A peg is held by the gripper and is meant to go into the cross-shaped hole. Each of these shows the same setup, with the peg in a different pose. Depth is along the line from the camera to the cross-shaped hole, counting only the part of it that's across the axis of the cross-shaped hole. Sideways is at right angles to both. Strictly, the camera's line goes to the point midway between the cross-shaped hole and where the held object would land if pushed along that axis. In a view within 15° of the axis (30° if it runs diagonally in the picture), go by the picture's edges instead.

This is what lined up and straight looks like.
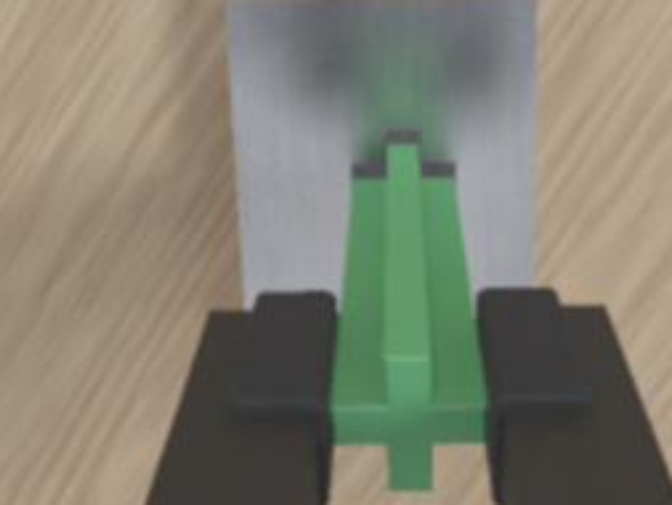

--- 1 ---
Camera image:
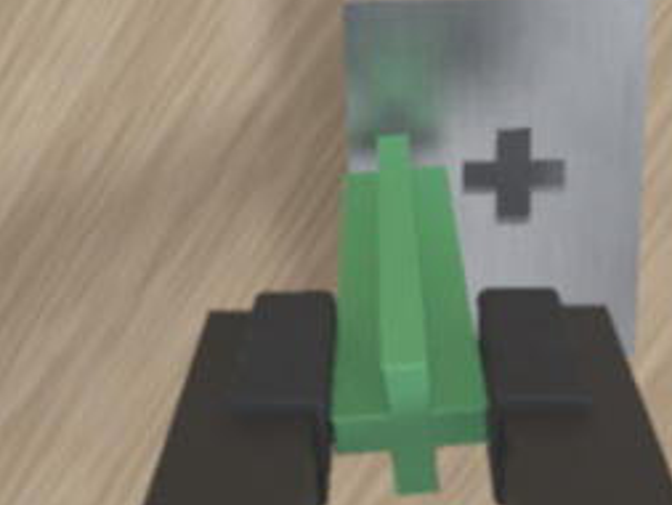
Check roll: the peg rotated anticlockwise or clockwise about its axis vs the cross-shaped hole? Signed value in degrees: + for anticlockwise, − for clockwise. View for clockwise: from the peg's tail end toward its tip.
+4
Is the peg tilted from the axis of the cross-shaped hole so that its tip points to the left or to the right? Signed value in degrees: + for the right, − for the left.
-1
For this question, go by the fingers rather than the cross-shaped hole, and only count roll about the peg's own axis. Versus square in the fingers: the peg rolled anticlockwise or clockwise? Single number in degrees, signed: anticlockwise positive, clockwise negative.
+4
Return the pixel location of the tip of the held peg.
[396, 181]
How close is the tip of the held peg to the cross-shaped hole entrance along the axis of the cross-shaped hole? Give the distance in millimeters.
7.9 mm

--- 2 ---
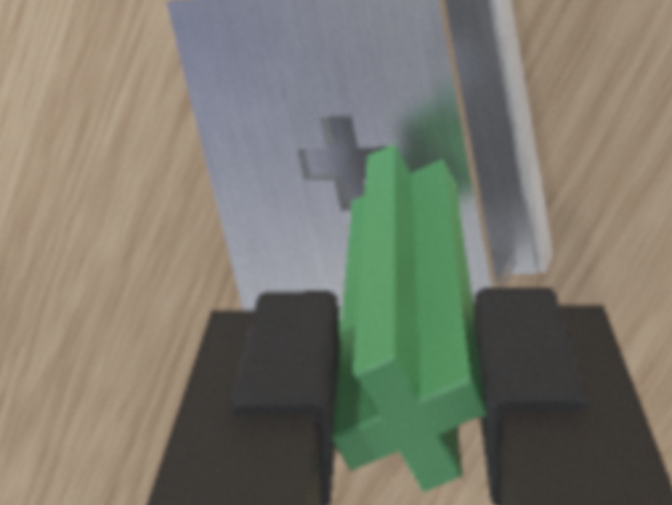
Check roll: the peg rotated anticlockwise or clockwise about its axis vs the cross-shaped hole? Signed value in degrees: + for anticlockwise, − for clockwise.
+16
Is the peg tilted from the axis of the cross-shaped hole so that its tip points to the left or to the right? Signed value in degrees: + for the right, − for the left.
-14
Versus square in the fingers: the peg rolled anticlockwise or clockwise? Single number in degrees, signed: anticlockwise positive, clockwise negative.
+25
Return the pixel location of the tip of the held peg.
[403, 191]
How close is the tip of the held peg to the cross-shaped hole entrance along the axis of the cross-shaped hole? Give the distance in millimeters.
4.1 mm

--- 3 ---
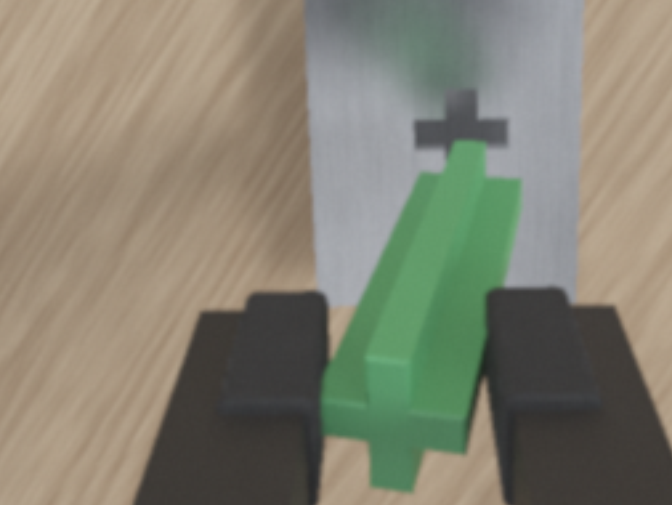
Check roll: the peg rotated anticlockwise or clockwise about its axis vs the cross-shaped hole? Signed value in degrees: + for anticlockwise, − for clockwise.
0
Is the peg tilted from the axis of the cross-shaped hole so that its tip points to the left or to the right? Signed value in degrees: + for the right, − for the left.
+13
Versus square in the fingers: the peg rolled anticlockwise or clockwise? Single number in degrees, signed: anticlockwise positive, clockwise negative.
0
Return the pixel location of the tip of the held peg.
[471, 187]
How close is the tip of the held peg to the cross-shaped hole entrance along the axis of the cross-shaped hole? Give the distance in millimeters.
23.8 mm

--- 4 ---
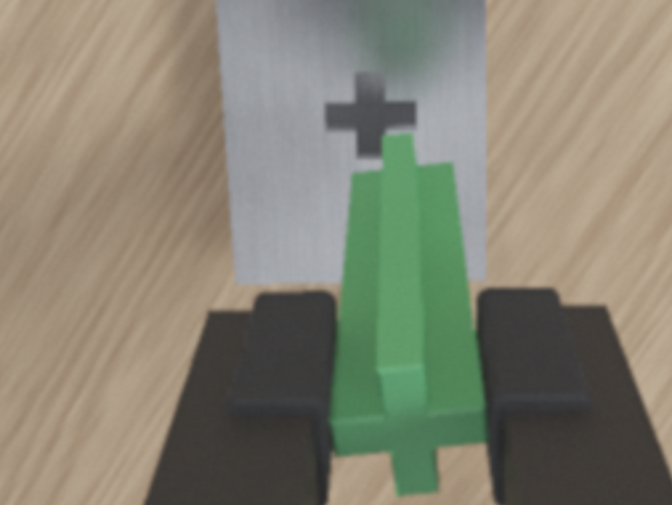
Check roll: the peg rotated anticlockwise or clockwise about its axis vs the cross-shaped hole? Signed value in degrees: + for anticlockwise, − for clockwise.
+6
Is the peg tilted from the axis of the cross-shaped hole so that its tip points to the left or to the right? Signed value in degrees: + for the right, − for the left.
0
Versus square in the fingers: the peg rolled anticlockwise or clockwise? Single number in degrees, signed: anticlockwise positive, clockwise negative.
+6
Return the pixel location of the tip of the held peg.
[404, 179]
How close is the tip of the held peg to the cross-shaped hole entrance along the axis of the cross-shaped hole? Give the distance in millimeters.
29.0 mm

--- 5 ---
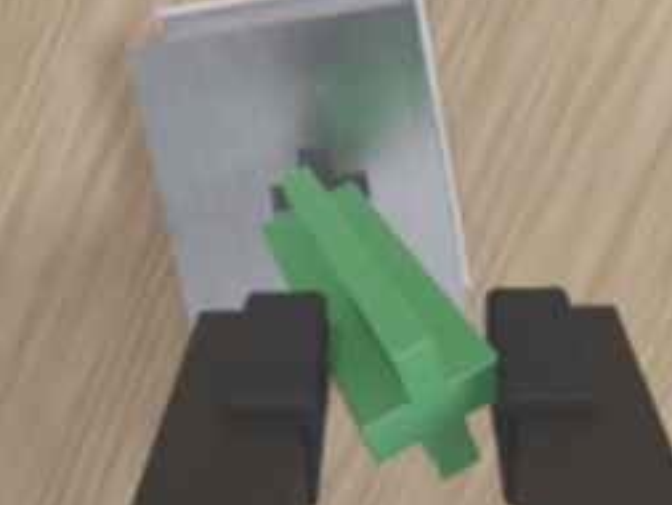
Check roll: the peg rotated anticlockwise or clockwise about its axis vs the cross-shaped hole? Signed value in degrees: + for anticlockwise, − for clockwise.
+11
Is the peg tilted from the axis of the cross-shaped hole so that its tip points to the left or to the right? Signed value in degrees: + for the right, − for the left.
-17
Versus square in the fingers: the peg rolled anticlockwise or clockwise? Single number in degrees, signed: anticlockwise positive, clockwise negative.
+20
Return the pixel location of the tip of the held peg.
[311, 215]
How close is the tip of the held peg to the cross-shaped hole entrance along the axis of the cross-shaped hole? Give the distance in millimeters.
14.3 mm

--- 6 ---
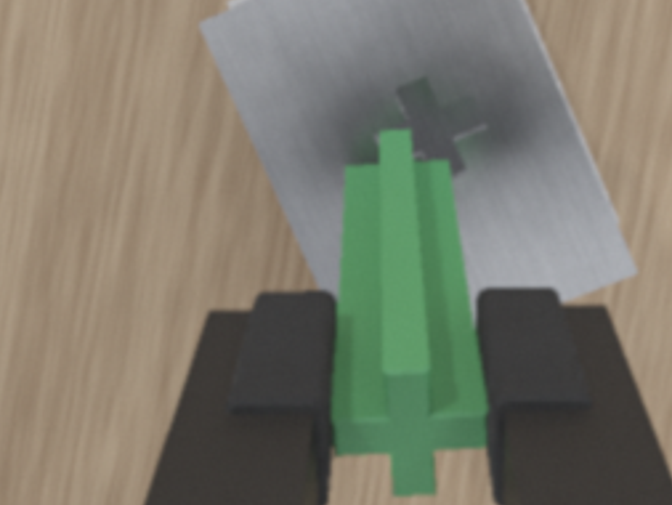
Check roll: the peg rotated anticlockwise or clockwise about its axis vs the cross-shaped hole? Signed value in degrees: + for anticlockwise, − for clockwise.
-21
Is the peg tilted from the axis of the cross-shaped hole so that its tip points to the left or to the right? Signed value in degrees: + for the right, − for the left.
-4
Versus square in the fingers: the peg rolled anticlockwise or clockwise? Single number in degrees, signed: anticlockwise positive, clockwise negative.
+2
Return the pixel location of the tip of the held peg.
[397, 175]
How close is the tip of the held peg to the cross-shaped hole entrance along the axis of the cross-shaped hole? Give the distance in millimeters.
Hard to tell when looking along the axis: about 0 to 9 mm. A look from the side would settle it.

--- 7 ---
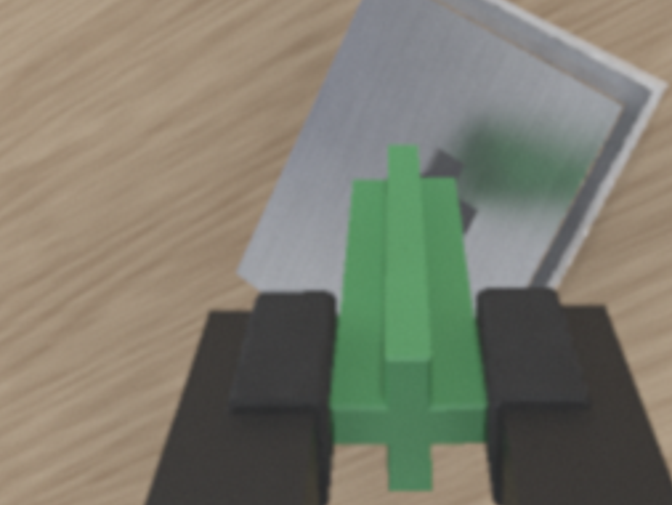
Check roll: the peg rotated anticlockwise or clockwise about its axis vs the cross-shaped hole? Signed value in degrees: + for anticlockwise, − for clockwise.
+25
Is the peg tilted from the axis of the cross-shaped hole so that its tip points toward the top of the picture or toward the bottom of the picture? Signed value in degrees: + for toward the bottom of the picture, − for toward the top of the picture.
-23
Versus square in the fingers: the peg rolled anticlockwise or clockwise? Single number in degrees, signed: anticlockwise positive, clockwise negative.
0
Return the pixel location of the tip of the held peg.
[403, 191]
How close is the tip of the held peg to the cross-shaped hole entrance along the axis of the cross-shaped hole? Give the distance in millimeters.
14.9 mm
